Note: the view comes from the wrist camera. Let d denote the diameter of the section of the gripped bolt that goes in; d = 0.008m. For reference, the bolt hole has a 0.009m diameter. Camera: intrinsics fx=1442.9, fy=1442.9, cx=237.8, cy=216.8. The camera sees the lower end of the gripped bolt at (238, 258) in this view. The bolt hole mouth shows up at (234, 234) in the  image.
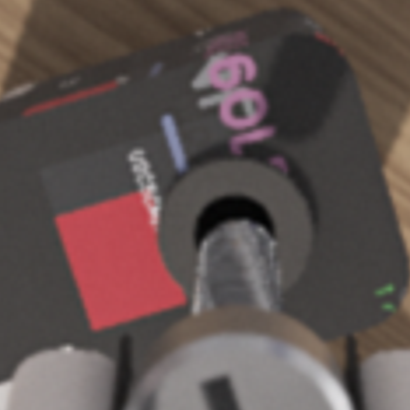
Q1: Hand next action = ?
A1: It's lined up and straight, so guide it straight in.
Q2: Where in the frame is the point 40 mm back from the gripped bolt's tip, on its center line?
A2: (238, 379)
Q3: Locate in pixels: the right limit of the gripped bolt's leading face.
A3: (276, 258)
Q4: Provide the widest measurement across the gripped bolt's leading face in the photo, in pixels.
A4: 76 px
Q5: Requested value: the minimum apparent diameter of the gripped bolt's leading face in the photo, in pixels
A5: 73 px
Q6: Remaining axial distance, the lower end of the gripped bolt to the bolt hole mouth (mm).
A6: Can't tell exactly from nearly end-on: probably 0 to 16 mm. A look from the side would help.
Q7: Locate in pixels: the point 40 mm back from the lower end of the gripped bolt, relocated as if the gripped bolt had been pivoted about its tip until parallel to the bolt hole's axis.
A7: (238, 378)
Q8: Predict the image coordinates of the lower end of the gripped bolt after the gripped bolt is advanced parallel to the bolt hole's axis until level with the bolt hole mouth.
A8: (238, 234)
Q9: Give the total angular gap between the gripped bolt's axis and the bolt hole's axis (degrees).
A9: 0 deg
